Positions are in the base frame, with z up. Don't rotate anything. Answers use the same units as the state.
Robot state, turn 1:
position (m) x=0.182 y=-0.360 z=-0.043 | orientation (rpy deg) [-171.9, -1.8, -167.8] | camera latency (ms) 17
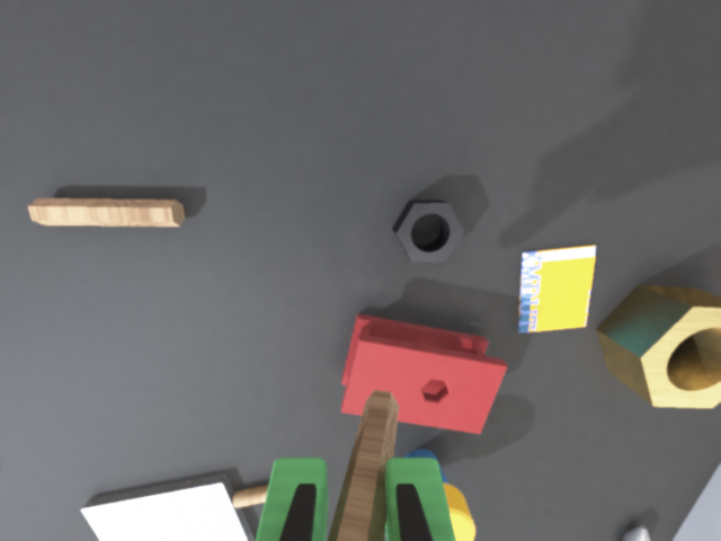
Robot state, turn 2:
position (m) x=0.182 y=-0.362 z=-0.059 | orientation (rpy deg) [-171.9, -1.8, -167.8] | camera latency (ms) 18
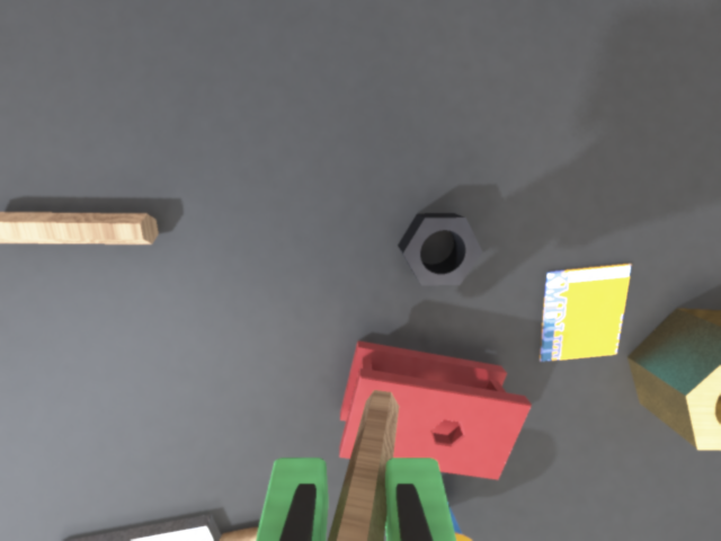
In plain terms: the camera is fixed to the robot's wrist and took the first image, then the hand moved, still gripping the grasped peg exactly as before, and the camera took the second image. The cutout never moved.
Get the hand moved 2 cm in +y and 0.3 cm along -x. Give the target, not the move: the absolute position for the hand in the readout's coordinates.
x=0.179 y=-0.342 z=-0.059
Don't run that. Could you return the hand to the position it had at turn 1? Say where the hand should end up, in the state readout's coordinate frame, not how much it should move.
x=0.182 y=-0.360 z=-0.043
